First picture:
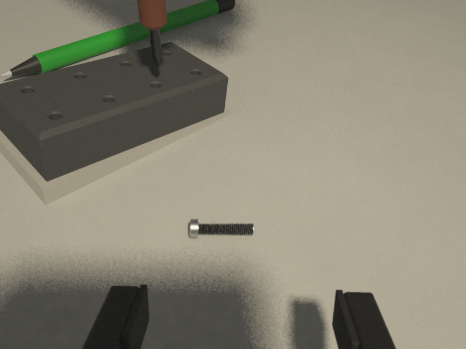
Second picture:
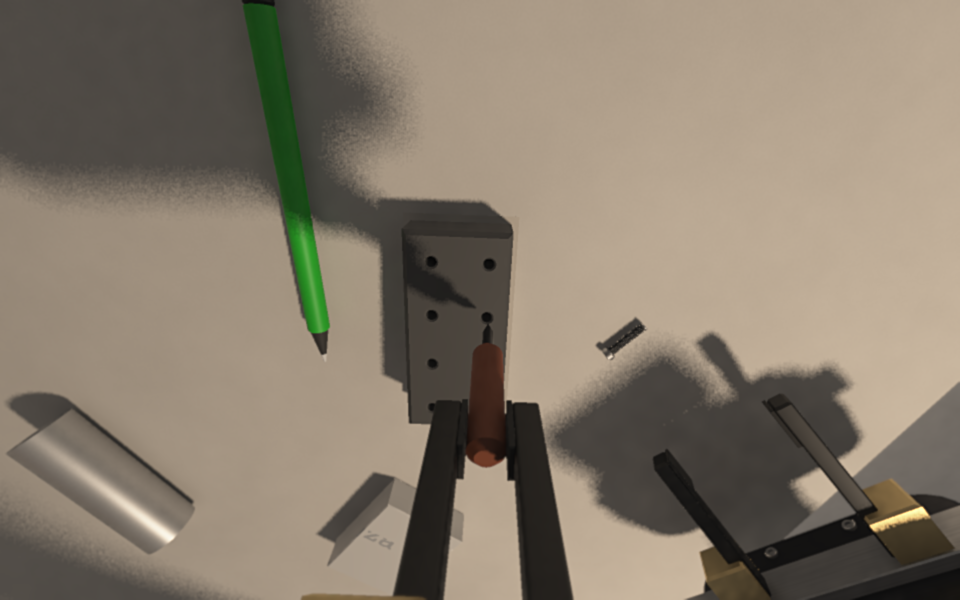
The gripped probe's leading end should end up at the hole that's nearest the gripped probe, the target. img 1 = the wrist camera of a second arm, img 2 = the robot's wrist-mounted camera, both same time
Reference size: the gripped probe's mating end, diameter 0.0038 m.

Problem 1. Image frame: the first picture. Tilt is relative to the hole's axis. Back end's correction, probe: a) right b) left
a

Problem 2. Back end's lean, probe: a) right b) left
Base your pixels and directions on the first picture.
b

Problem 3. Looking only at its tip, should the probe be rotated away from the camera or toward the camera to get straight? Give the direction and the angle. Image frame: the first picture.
Toward the camera, 5°
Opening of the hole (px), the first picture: (155, 84)
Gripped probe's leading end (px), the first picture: (157, 68)
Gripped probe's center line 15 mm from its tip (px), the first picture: (154, 31)
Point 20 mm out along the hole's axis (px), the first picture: (156, 35)
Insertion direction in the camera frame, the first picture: [-0.12, 0.77, 0.63]
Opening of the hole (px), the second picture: (486, 317)
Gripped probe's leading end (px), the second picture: (488, 324)
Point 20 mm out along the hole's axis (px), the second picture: (485, 342)
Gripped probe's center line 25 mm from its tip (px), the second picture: (487, 367)
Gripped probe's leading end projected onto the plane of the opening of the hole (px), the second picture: (488, 316)
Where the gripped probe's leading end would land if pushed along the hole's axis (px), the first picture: (157, 84)

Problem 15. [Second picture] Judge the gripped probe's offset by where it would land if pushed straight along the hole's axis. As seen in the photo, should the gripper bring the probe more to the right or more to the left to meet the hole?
It should bring it more to the left.

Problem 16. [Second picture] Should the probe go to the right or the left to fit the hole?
It should go to the left.
